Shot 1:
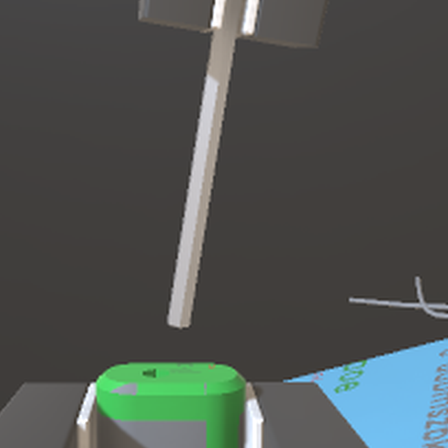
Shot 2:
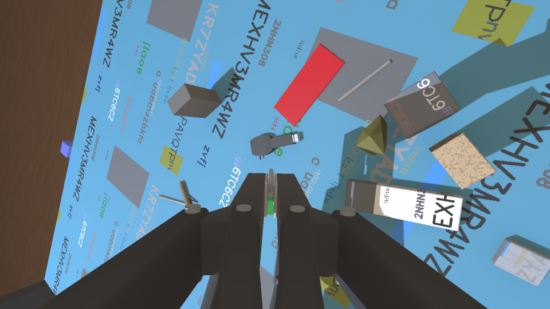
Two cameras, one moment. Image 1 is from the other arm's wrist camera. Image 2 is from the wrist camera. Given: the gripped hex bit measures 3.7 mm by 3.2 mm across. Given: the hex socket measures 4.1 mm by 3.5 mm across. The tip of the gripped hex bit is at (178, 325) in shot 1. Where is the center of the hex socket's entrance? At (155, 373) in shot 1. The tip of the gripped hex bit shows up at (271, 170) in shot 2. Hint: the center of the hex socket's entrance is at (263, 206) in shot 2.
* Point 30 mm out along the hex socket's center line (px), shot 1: (155, 138)
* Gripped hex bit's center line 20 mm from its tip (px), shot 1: (198, 197)
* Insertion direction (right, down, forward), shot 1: [-0.01, 0.98, 0.22]
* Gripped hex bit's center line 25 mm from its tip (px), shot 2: (271, 179)
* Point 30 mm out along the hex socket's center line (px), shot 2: (254, 221)
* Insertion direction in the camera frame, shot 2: [0.14, -0.11, 0.98]
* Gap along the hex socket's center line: 0.4 mm
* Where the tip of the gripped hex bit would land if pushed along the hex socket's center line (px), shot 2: (271, 170)
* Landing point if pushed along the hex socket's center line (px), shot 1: (178, 327)
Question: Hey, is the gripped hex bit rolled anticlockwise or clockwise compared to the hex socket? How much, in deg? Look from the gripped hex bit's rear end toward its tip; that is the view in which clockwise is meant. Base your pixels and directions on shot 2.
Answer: Unclear from this view: somewhere between 11.0 deg clockwise and 36.0 deg anticlockwise. A closer look or another angle would help.
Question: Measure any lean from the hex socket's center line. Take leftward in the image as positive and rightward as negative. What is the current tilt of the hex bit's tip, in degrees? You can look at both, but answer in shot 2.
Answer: 8.5°
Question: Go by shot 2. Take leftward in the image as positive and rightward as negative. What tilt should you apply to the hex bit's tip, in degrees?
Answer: -8.5°
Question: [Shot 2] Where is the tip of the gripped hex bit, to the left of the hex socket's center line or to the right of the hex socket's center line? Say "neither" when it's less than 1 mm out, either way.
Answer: Right
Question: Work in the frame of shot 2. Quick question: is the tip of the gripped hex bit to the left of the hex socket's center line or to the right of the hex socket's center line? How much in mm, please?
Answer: 5.8 mm right
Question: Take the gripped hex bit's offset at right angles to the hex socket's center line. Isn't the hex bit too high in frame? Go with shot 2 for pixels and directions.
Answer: Yes
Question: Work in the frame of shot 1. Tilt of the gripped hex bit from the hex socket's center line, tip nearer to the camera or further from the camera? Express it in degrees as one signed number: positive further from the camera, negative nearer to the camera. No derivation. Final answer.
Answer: 1.2
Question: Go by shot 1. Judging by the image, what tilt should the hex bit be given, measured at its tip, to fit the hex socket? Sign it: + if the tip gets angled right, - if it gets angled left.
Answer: 8.7°
